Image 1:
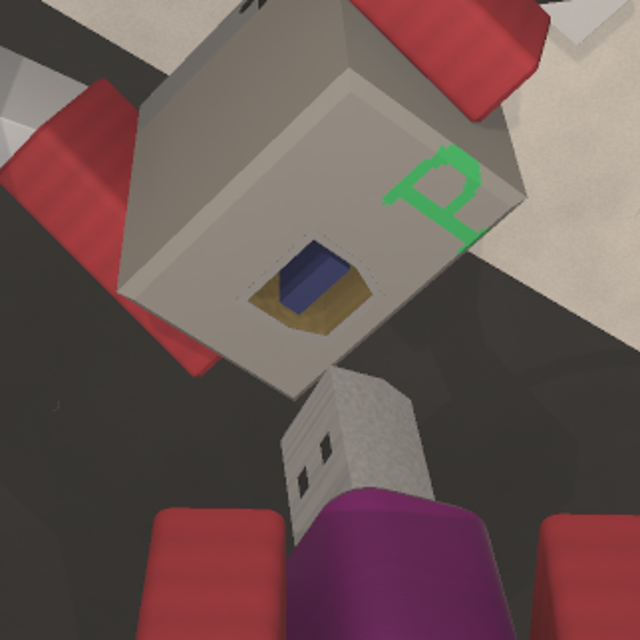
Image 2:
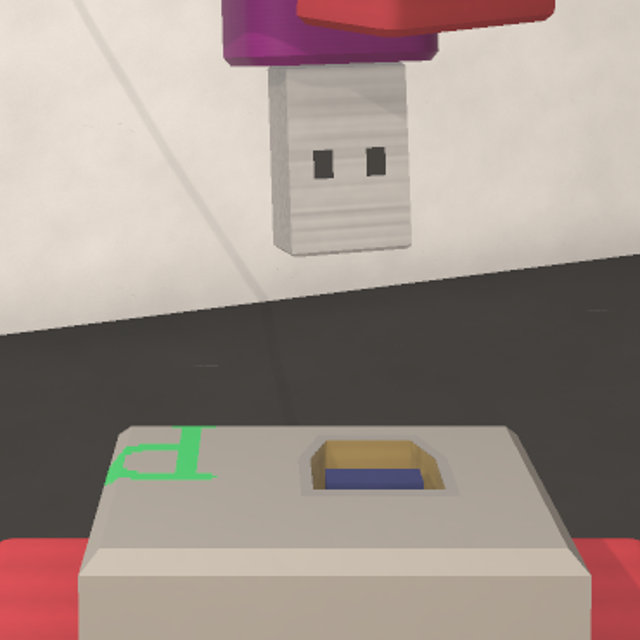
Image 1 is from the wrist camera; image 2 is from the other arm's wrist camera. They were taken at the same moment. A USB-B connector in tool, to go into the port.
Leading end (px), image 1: (348, 411)
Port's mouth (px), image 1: (315, 292)
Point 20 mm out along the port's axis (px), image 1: (326, 489)
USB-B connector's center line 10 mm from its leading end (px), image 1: (371, 529)
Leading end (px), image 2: (334, 245)
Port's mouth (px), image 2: (373, 464)
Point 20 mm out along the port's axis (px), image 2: (375, 167)
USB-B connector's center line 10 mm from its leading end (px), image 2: (329, 93)
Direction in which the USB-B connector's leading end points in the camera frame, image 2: [0.03, 1.00, -0.03]
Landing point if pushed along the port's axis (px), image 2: (333, 463)
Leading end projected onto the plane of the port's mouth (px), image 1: (337, 274)
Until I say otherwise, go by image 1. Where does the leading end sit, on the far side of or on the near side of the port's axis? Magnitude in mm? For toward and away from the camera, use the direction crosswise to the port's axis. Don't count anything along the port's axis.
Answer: 2 mm to the near side
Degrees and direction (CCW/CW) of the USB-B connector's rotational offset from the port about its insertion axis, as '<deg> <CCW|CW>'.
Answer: 15 CCW
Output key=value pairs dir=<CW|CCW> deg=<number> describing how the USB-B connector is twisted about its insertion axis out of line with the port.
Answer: dir=CCW deg=15
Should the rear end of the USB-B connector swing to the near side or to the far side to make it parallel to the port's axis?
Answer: Near side
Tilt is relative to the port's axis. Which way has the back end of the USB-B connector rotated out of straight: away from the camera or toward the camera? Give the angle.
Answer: Away from the camera, 2°
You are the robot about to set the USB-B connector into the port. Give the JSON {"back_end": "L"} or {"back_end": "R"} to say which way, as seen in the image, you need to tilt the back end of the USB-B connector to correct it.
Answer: {"back_end": "L"}
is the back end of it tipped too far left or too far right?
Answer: right
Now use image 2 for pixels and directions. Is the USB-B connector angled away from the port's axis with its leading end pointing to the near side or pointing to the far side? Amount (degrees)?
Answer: 5° to the near side
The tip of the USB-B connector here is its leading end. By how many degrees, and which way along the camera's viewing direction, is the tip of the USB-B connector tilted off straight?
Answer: 5° toward the camera
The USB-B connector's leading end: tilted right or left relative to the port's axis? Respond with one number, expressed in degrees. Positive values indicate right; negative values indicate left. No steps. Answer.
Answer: 2
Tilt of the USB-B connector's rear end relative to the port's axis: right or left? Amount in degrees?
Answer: 2° left
